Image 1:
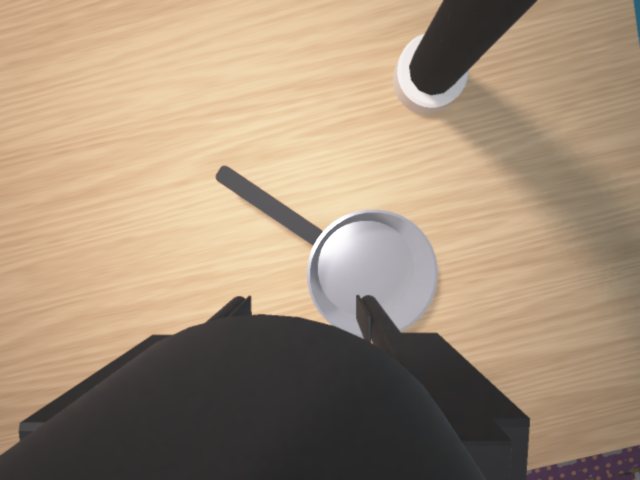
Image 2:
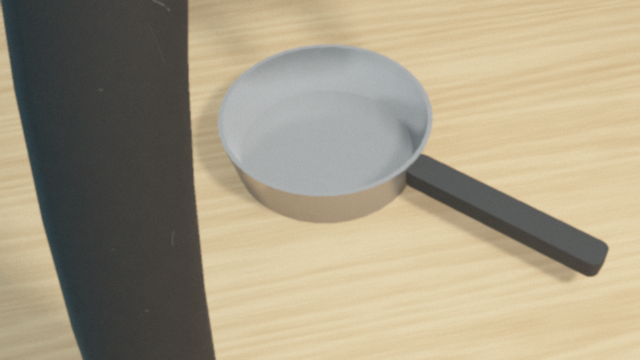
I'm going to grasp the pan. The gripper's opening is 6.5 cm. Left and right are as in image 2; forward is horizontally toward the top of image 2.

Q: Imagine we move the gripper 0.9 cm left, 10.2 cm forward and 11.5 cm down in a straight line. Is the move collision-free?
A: Yes.
